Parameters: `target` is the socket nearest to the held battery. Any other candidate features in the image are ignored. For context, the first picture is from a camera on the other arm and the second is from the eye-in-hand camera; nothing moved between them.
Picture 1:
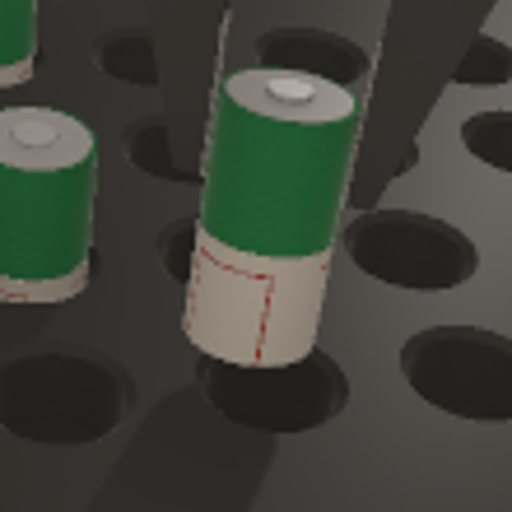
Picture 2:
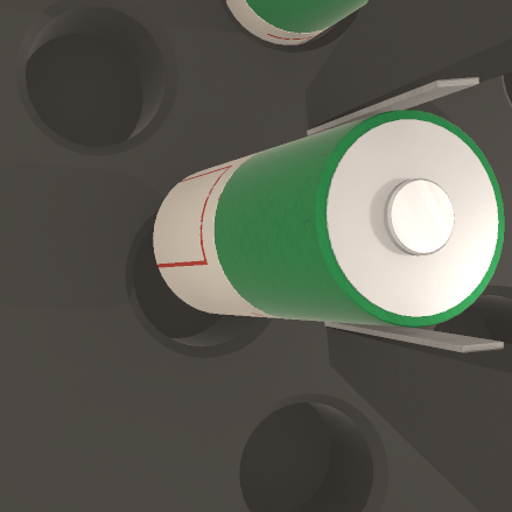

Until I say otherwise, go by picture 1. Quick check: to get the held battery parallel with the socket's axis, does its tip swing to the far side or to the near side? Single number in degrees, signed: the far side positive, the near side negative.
8
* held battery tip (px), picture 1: (248, 333)
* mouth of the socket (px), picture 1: (271, 381)
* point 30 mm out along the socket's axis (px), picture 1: (295, 259)
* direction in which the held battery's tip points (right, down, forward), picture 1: [-0.13, 0.81, 0.57]
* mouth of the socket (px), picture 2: (205, 275)
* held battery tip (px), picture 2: (220, 241)
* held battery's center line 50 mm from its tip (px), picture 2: (415, 217)
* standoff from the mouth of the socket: 10.8 mm
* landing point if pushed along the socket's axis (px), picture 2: (201, 243)
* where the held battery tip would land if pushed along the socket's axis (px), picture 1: (241, 375)
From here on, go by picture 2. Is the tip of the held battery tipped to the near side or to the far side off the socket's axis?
near side
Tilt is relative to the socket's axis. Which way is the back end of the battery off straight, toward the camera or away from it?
Away from the camera, by 7°.
